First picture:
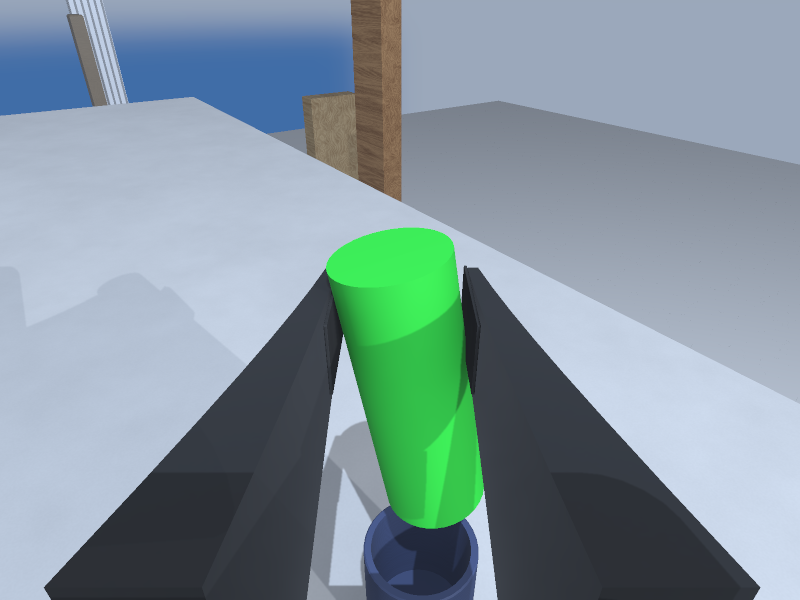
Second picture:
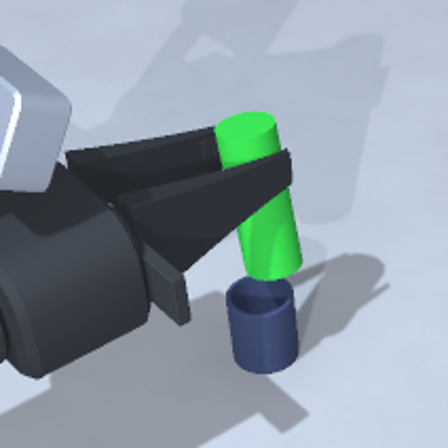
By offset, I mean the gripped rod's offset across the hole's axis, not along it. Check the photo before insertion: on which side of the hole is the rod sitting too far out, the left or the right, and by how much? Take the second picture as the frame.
The right, 8 mm
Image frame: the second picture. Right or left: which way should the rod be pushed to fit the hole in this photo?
It should be pushed to the left.
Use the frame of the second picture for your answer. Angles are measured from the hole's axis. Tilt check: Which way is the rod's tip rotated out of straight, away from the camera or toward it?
The tip is rotated 8° toward the camera.
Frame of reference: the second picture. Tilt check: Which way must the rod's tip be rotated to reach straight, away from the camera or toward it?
The tip must be rotated 8° away from the camera.
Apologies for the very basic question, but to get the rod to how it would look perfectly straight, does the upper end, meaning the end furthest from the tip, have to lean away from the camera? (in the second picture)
No
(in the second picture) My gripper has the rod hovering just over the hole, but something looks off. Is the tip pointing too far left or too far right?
Too far right.
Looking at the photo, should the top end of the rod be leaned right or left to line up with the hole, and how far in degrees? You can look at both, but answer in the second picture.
Right, 5°
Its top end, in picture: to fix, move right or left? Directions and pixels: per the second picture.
right
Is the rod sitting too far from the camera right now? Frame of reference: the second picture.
Yes
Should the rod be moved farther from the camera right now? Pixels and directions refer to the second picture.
No
